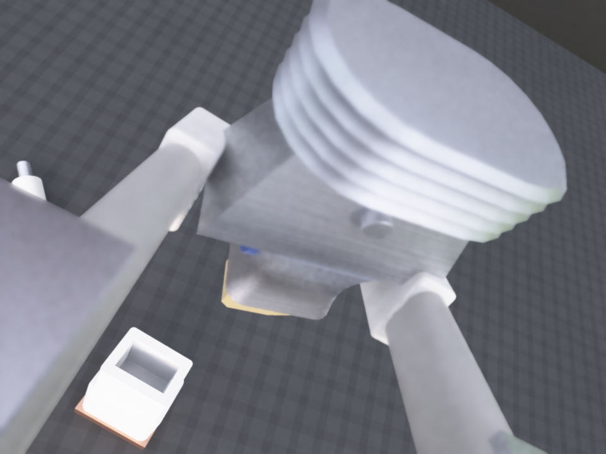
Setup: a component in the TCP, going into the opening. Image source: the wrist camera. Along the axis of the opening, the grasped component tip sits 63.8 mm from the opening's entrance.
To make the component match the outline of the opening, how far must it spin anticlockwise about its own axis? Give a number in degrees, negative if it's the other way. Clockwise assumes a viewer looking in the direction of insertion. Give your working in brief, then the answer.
Across its tip, its midline runs from x=228, y=295 to x=268, y=303
Matched to the opening, that would run from x=230, y=287 to x=266, y=311
So it's rolled about 23° anticlockwise
=> -23
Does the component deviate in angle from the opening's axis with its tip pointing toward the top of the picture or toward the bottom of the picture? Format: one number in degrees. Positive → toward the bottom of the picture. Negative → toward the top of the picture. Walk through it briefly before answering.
Tip at x=248, y=299
50 mm back along its center line: x=353, y=192
If it were straight, that would be at x=349, y=173
The difference has a component of 17.1 px toward the bottom of the picture
At about 3.92 px/mm, that's 17.1 / 3.92 = 4.4 mm
Its back end leans asin(4.4 / 50) = 5° that way, so its tip points toward the top of the picture
=> -5
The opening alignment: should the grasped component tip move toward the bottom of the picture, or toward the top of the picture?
Up
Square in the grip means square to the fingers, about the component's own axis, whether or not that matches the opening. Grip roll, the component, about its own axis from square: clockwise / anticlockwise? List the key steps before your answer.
Across its tip, its midline runs from x=228, y=295 to x=268, y=303
Square in the fingers, that would run from x=229, y=290 to x=267, y=308
So it's rolled about 15° anticlockwise
=> Anticlockwise
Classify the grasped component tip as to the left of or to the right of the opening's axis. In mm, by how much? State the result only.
13.8 mm right
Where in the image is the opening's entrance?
x=149, y=365
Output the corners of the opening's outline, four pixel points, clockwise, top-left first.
x=135, y=338, x=181, y=365, x=163, y=393, x=114, y=365
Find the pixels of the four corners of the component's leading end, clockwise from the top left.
x=229, y=284, x=269, y=292, x=267, y=315, x=226, y=307
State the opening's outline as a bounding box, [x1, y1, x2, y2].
[114, 338, 181, 393]
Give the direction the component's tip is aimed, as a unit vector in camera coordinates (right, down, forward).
[-0.46, 0.50, 0.73]
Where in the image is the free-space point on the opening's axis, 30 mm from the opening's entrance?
x=168, y=332
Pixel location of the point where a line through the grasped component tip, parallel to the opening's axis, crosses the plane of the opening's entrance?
x=185, y=378
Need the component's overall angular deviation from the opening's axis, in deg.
5
